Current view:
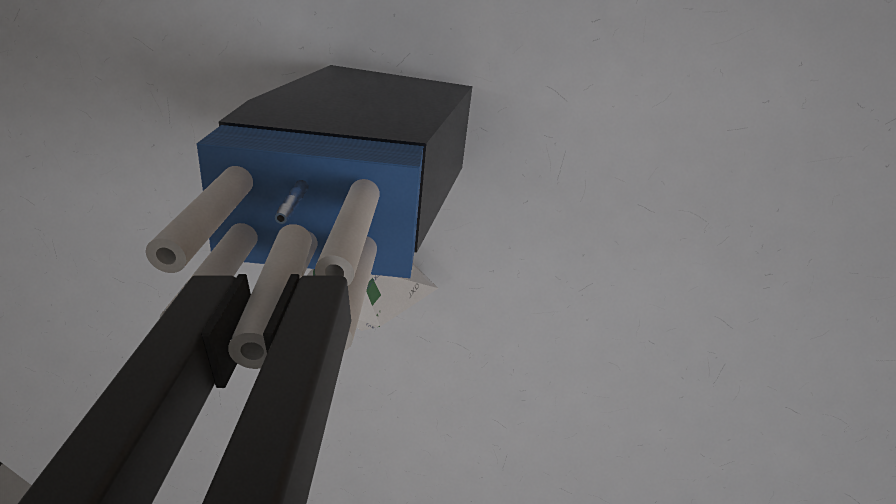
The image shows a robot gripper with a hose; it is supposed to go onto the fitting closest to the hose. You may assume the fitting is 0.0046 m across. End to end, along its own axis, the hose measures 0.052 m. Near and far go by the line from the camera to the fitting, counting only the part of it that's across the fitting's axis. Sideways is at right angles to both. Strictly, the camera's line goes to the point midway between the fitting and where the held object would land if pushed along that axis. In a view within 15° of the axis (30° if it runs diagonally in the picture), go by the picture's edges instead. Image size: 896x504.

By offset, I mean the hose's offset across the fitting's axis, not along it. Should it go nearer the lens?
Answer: Yes
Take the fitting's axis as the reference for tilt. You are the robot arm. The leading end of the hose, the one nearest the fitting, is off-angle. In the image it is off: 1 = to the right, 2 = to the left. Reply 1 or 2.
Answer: 2
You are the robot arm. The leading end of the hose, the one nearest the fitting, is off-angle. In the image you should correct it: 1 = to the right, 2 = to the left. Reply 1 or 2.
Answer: 1
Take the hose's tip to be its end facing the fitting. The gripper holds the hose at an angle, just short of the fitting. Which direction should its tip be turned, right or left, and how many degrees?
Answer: Right, 4 degrees
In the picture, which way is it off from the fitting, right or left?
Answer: right
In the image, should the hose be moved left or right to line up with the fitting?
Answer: Left
